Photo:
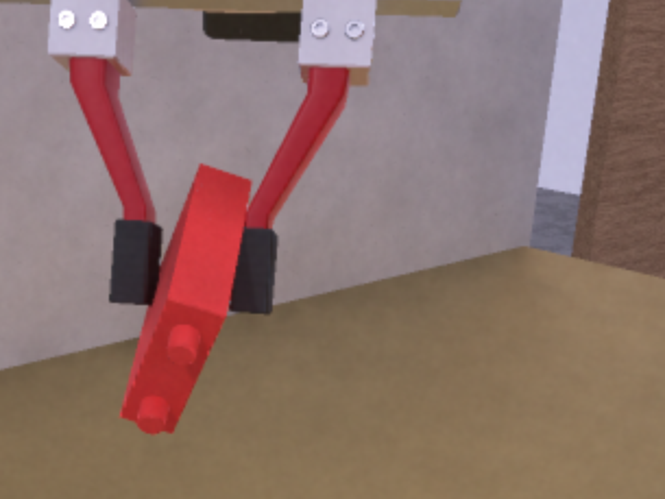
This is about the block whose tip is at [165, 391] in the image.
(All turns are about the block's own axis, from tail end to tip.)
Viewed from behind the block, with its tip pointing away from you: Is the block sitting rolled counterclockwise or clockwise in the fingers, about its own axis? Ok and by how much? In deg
counterclockwise, 19°
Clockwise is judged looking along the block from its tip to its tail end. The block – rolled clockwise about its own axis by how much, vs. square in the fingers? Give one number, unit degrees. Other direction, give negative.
19
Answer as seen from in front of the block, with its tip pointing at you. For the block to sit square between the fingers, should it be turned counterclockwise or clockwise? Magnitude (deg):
counterclockwise, 19°
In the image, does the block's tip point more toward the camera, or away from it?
toward
